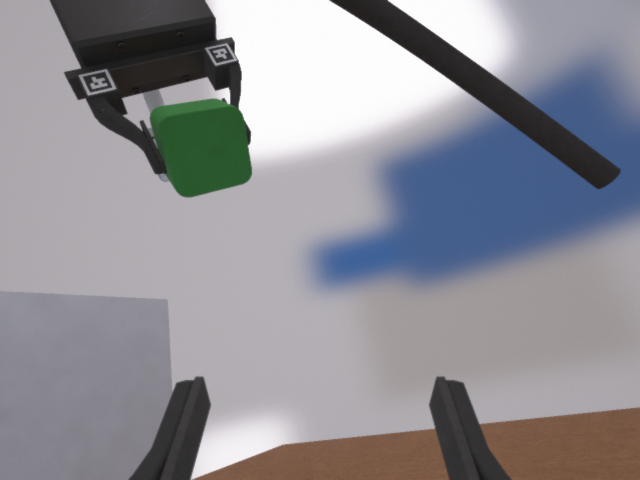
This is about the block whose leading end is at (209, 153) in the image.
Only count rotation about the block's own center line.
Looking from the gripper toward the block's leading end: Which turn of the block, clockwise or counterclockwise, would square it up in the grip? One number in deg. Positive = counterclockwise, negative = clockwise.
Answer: -6
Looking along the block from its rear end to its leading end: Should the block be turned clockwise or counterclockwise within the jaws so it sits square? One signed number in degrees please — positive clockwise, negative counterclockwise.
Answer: 6
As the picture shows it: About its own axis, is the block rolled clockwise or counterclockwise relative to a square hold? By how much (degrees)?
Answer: clockwise, 6 deg
